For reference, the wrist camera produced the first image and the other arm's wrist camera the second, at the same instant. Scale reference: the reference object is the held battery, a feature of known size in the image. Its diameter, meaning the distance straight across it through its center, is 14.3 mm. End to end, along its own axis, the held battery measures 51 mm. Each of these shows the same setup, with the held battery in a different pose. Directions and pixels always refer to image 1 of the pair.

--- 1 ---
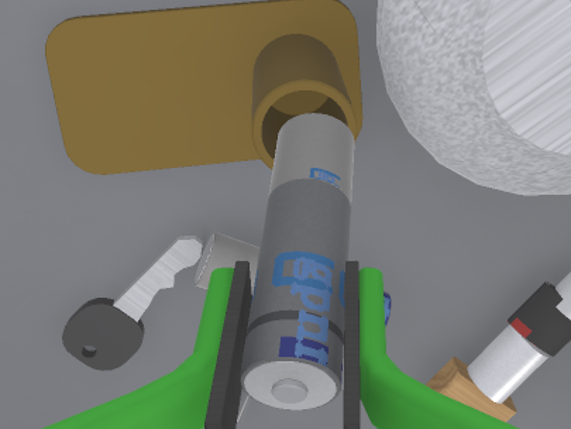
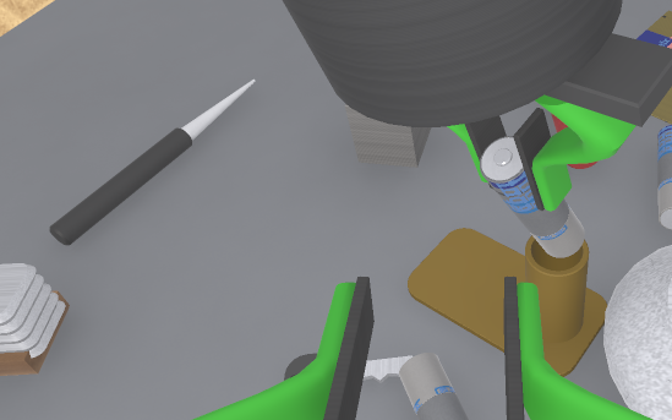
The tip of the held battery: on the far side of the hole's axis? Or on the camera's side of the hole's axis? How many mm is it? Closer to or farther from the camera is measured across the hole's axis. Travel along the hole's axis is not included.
0.4 mm to the camera's side

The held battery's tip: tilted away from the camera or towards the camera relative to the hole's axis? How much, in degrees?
22 degrees towards

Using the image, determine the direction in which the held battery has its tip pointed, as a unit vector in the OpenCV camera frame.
[0.04, -0.68, 0.73]

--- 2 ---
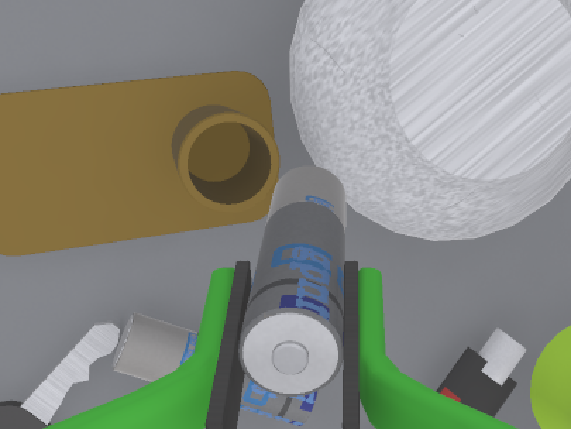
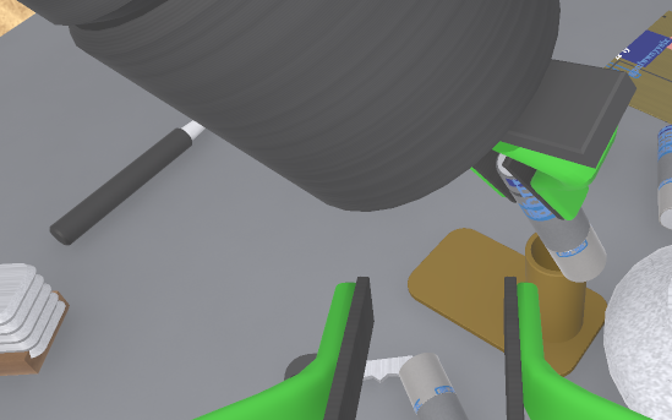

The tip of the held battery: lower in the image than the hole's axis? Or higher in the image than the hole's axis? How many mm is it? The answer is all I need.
6.1 mm lower

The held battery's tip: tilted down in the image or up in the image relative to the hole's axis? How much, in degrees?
16 degrees up

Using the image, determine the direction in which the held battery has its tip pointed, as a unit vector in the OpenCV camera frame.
[0.00, -0.35, 0.94]

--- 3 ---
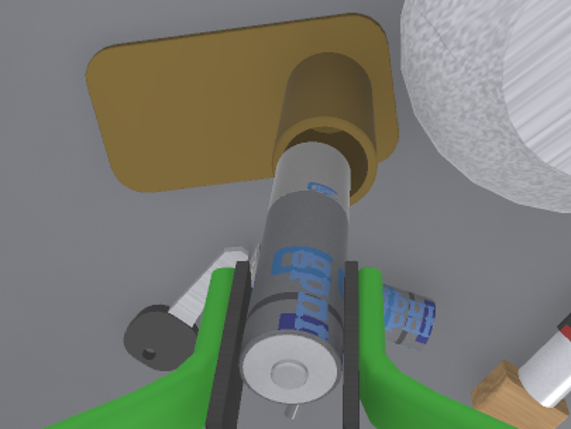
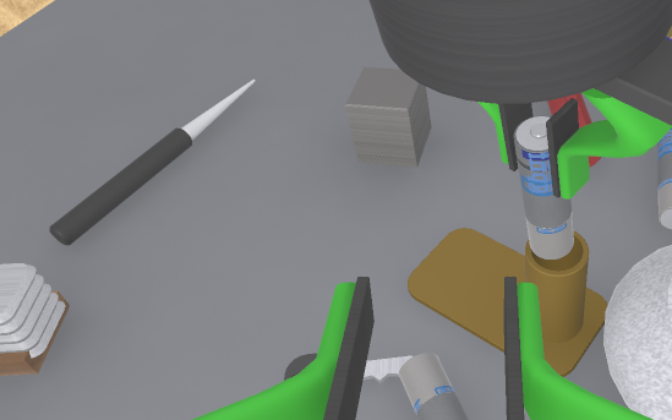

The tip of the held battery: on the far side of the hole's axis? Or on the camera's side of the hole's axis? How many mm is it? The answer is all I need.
0.3 mm to the far side

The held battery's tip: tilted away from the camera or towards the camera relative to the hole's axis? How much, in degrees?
6 degrees towards

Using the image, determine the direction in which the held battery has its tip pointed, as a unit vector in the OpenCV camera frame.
[0.02, -0.50, 0.87]

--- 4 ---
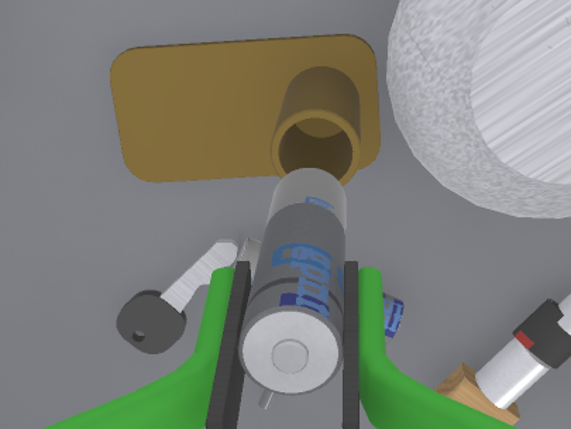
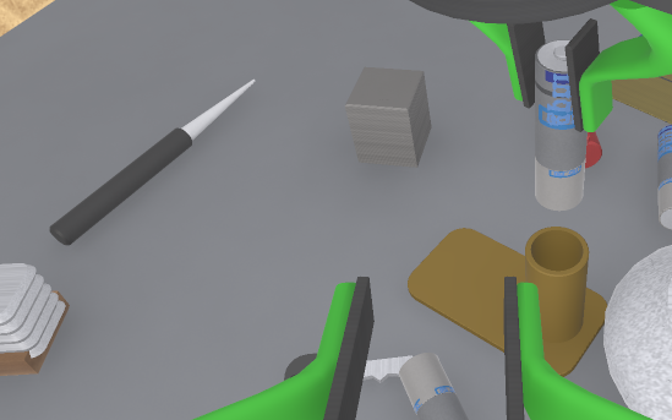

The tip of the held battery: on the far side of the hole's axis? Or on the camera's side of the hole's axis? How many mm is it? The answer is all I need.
0.0 mm

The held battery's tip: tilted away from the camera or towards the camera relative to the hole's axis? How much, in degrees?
0 degrees

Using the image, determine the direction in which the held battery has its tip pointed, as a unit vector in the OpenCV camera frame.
[0.00, -0.33, 0.94]

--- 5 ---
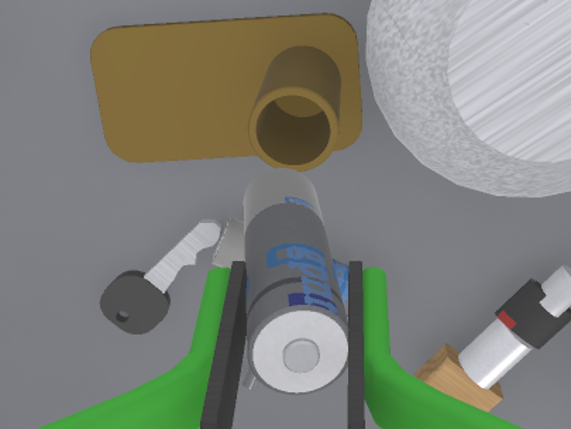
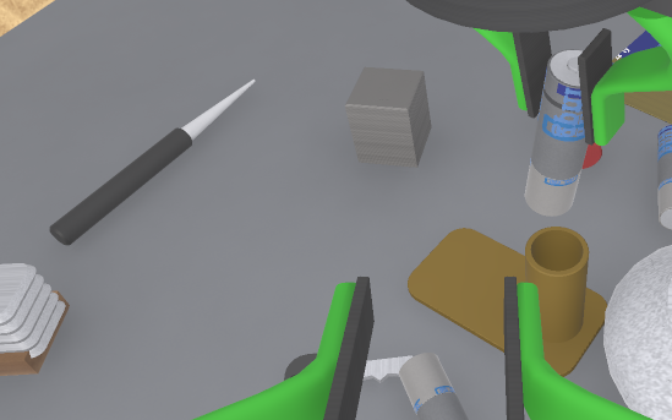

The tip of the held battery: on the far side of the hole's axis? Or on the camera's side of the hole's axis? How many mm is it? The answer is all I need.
4.4 mm to the far side

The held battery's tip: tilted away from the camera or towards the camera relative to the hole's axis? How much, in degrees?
2 degrees away

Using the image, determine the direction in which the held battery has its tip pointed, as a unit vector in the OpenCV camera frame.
[-0.14, -0.33, 0.93]

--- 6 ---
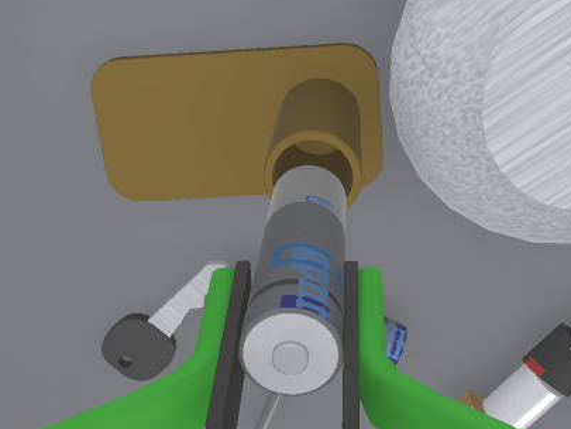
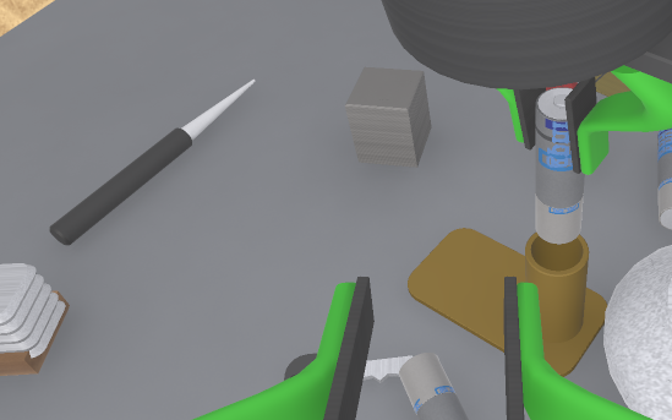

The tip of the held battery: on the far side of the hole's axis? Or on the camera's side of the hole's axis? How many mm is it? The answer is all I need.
0.4 mm to the camera's side

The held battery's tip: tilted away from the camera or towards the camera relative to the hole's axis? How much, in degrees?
0 degrees

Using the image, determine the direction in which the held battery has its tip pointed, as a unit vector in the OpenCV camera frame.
[0.00, -0.35, 0.94]
